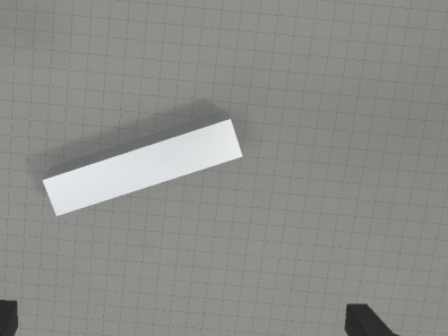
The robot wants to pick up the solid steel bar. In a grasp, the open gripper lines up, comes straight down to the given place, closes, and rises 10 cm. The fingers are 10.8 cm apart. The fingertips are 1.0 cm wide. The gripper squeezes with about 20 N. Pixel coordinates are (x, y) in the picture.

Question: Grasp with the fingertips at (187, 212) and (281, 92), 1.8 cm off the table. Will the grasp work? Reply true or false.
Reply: false
